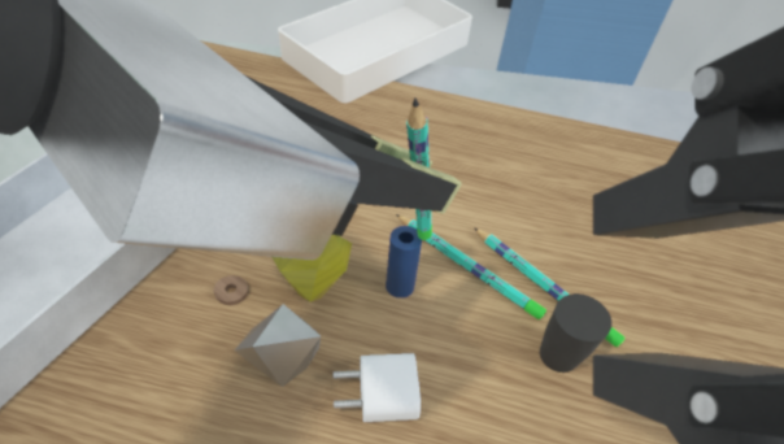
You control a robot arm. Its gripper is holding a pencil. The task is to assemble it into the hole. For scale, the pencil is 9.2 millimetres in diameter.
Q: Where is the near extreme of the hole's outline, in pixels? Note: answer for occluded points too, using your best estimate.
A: (405, 243)
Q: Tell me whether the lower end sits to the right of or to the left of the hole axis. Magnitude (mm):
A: Right, 11.3 mm
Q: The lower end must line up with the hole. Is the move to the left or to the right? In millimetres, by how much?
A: Left, 11.3 mm
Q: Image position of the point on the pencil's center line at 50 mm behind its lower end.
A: (422, 197)
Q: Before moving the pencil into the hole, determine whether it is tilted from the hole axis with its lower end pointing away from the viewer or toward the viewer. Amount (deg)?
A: Away, 21 degrees
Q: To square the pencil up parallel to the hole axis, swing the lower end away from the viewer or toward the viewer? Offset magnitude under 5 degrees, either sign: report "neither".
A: Toward
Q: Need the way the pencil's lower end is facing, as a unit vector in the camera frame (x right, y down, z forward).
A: [0.08, 0.28, 0.96]
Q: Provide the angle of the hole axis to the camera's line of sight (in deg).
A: 43 degrees
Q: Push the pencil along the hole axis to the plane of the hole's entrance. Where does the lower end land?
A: (424, 236)
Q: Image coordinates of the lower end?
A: (425, 233)
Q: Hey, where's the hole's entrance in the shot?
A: (406, 237)
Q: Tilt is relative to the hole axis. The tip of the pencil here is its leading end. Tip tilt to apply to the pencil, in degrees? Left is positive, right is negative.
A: +6°
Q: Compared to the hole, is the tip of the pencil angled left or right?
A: Right.
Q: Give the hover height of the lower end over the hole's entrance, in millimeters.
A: 2.8 mm
